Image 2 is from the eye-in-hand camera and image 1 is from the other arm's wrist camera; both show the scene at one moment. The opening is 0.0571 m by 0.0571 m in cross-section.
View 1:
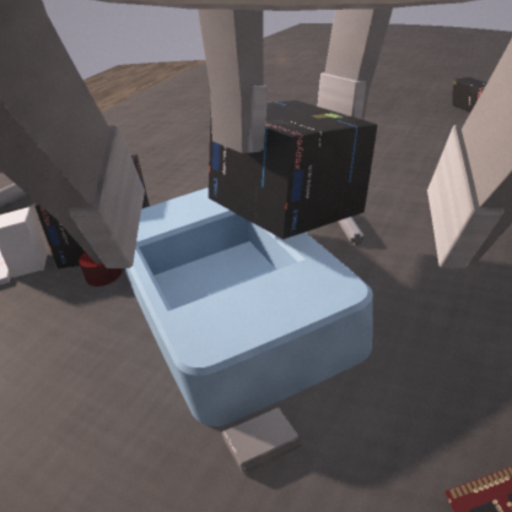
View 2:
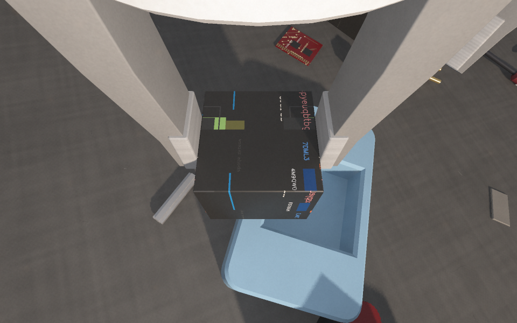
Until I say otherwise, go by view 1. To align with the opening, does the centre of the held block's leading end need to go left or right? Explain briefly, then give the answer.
Leading end at (286, 205), opening at (212, 250)
Gap along the axis ≈ 7.9 mm
Pushed straight in, it lands at (287, 220)
Its miss has a component of 79.5 px right
Scale that way ≈ 2.17 px/mm
Offset = 79.5 / 2.17 = 36.6 mm
Answer: left
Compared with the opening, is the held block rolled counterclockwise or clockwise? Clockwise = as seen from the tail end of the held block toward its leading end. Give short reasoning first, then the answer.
Across its leading end, its midline runs from (242, 217) to (324, 195)
Matched to the opening, that would run from (234, 212) to (333, 199)
So it's rolled about 15° counterclockwise
Answer: counterclockwise
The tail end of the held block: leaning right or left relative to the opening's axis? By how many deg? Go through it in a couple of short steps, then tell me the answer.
Leading end at (286, 205)
30 mm back along its center line: (291, 144)
If it were straight, that would be at (279, 146)
The difference has a component of 12.6 px right
At about 2.24 px/mm, that's 12.6 / 2.24 = 5.6 mm
Its tail end leans asin(5.6 / 30) = 11° that way, so its leading end points left
Answer: 11° right
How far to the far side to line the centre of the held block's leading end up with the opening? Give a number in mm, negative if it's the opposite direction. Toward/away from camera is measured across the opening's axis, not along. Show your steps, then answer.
View 1: leading end at (286, 205), opening at (212, 250)
View 2: leading end at (258, 175), opening at (317, 194)
Let g be the gap along the axis, d the offset away from view 1's camera, and s the offset to the right in view 1
s ≈ 36.7 mm
In view 1 it looks 13.8 mm out along the axis: 0.85 g + 0.52 d - 0.05 s = 13.8
In view 2 it looks -20.9 mm out along the axis: 0.48 g - 0.83 d - 0.29 s = -20.9
Solving: g = 8.0 mm, d = 17.0 mm
Answer: -17.0
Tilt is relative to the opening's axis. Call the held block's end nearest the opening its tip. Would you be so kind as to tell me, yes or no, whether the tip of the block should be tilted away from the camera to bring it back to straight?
Yes
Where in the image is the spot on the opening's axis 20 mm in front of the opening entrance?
(204, 211)
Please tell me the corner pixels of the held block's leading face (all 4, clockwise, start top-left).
(208, 198), (288, 179), (364, 213), (282, 240)
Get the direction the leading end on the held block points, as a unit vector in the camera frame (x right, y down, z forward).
[-0.08, 0.88, 0.47]
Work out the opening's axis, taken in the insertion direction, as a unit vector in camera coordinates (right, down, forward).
[0.10, 0.83, 0.55]
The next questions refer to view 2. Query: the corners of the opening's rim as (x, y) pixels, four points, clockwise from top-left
(284, 143), (362, 169), (354, 253), (263, 224)
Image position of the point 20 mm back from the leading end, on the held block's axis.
(258, 160)
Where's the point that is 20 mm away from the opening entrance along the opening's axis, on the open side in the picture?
(331, 185)
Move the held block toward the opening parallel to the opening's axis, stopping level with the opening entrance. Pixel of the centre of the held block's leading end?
(256, 179)
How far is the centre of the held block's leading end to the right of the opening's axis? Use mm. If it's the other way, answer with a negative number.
-39.7
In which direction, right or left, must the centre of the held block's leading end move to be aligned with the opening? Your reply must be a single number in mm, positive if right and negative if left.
+39.7
